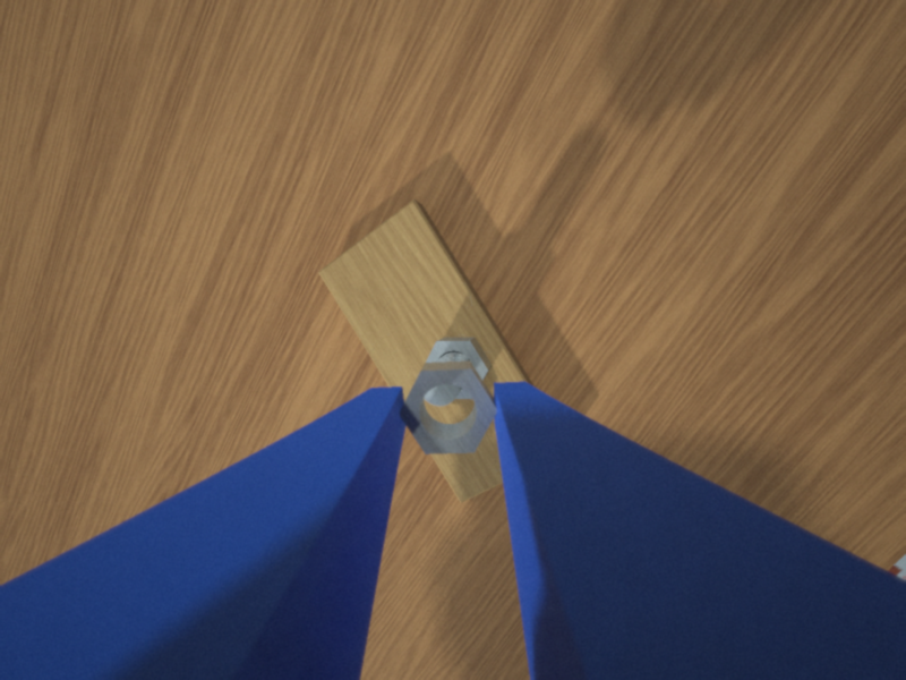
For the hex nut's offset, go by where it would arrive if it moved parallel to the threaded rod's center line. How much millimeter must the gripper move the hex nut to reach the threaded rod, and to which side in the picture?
5.1 mm to the left
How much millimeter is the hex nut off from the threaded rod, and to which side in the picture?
5.1 mm to the right
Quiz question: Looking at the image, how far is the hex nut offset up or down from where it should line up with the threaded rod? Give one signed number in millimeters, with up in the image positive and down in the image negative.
-0.9 mm
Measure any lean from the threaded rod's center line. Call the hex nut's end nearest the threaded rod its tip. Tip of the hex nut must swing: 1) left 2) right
2
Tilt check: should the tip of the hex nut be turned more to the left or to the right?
right
